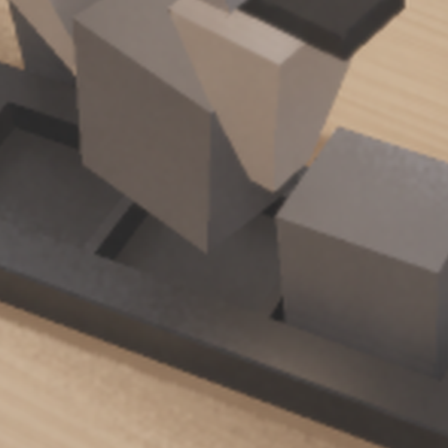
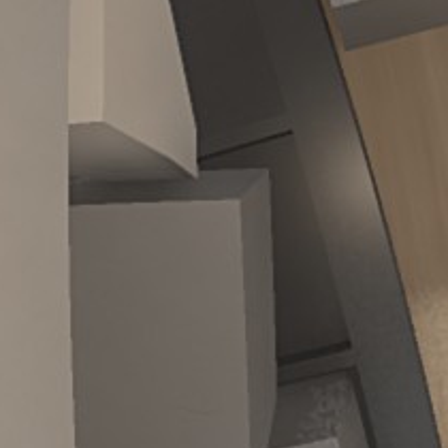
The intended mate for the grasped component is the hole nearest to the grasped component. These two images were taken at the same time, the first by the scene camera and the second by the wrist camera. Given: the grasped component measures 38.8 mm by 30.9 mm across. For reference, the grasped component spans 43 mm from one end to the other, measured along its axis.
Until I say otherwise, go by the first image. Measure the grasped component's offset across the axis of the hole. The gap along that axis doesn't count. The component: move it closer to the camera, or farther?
Farther
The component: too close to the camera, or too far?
Too close
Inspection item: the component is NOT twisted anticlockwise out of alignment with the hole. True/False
True
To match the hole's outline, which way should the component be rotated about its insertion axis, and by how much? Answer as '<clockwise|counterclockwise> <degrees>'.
counterclockwise 14
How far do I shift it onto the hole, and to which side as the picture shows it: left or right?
2.5 mm to the right
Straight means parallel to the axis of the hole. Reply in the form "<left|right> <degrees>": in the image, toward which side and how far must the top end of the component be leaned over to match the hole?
left 6
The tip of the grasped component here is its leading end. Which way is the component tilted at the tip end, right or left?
Left
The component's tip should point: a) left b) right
b
